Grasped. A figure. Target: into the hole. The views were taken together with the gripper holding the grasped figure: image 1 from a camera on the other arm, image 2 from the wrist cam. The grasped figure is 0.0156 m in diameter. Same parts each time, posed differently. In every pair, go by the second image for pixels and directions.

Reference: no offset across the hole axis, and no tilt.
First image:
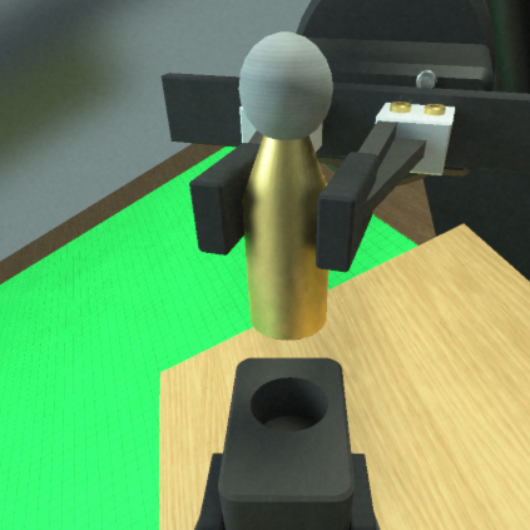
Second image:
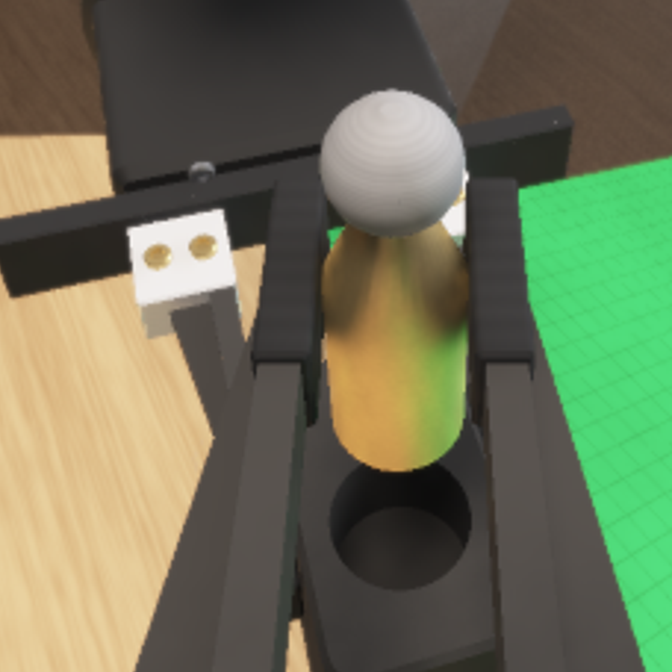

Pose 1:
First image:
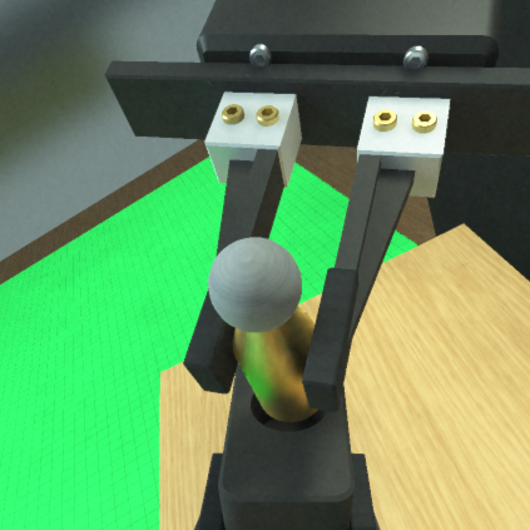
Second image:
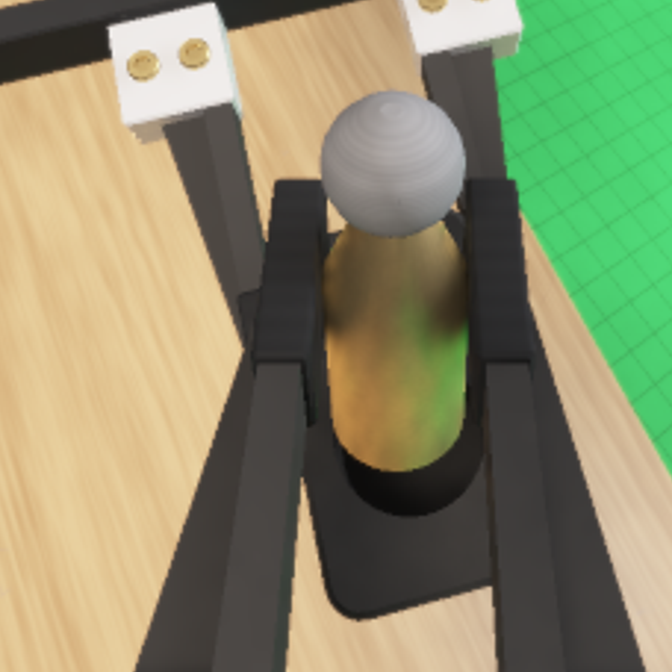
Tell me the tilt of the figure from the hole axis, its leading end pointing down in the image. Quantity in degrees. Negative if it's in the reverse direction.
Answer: 25.8

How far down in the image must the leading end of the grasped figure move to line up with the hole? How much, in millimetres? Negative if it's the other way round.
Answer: 1.7

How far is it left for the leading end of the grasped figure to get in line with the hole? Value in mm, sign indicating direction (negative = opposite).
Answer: -1.1

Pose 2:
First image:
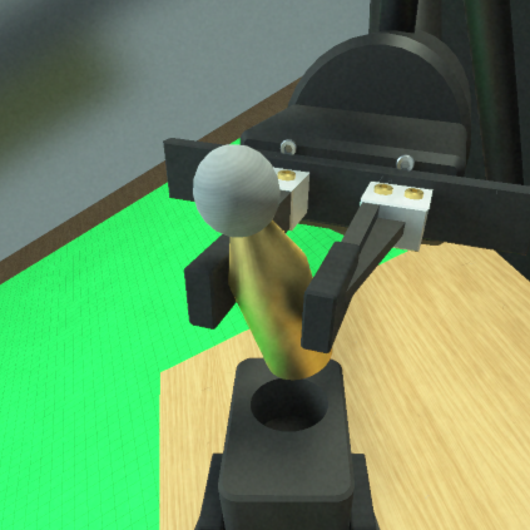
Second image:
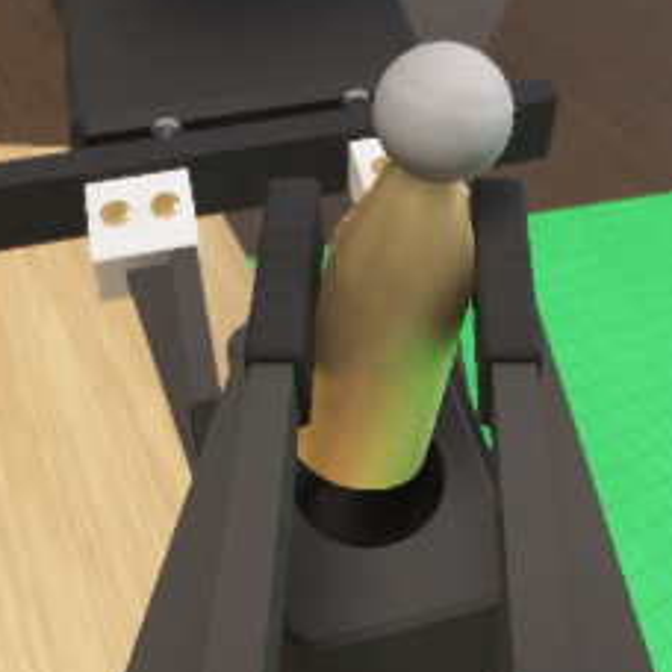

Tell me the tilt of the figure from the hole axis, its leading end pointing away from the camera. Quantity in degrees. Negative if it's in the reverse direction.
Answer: -14.2

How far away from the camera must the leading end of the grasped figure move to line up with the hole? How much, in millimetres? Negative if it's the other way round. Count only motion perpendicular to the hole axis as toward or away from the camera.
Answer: 3.9

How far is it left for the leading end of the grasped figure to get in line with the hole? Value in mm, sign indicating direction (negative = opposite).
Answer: -1.5

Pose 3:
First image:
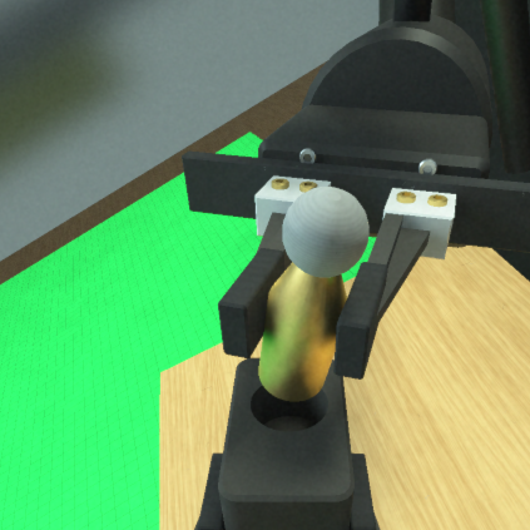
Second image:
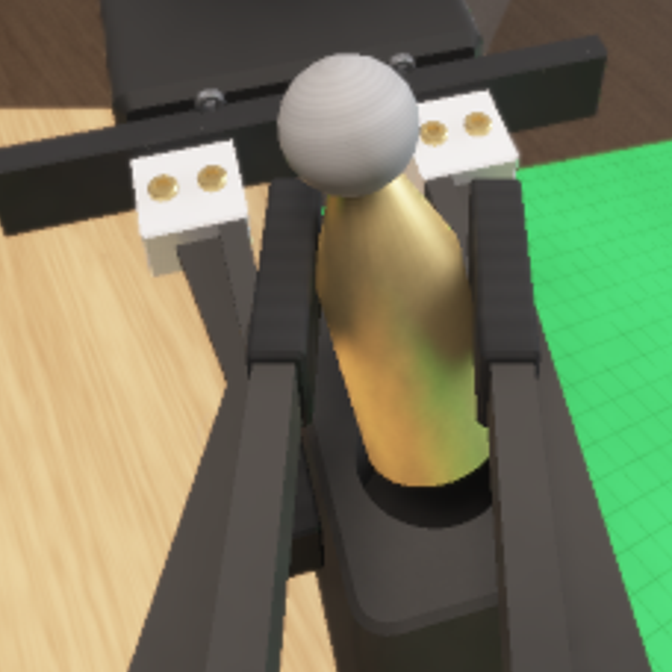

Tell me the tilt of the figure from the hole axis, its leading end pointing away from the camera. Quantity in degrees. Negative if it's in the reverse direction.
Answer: -12.5

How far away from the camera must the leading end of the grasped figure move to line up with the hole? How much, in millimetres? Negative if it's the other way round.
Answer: 2.2

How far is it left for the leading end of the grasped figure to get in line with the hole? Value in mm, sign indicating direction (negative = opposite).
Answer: 0.1

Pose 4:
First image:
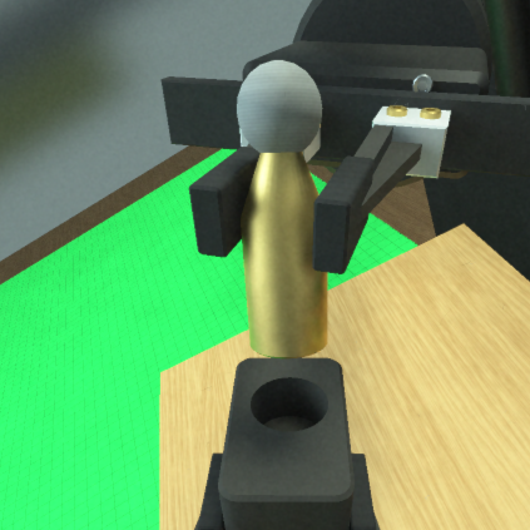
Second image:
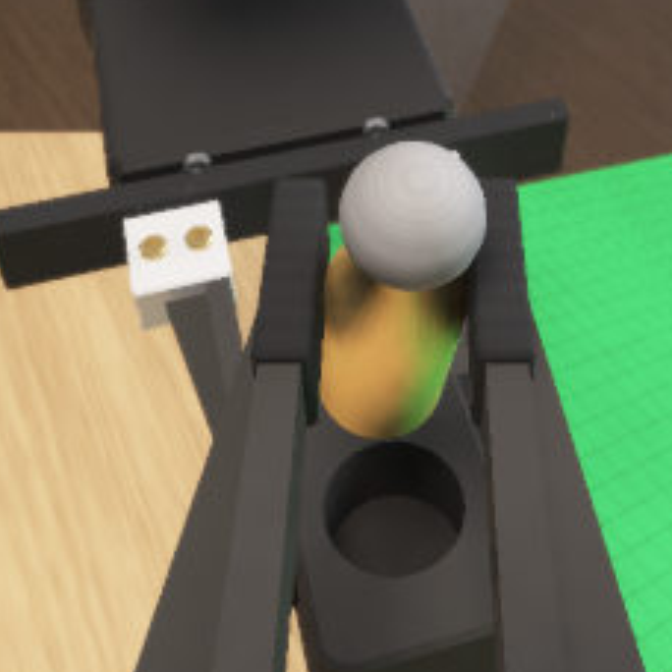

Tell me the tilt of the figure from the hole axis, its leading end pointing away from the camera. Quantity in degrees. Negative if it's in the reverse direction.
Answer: 14.3

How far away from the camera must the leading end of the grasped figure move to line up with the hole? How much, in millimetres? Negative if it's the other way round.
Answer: -5.0

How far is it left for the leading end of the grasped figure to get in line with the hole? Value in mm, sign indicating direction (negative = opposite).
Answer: -1.3

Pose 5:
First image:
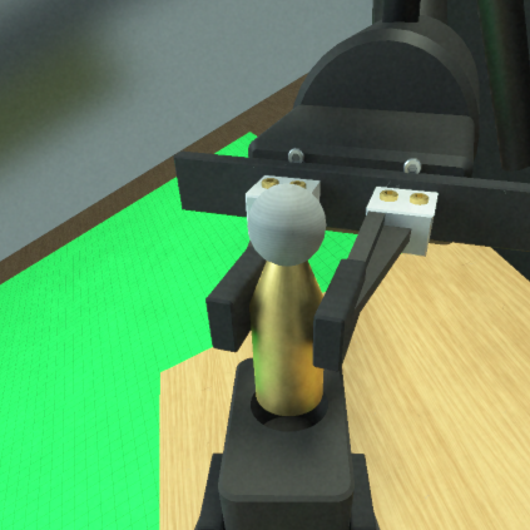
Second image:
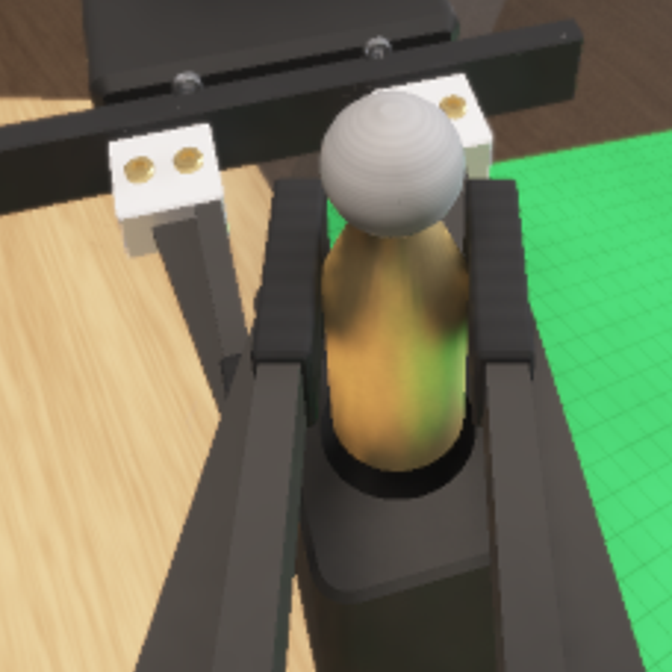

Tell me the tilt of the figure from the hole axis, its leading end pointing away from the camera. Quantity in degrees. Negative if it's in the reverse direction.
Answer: -0.3

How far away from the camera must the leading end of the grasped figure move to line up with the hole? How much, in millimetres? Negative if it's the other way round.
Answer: 0.0

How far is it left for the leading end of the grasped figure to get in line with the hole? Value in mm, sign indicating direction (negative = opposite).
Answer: 0.0
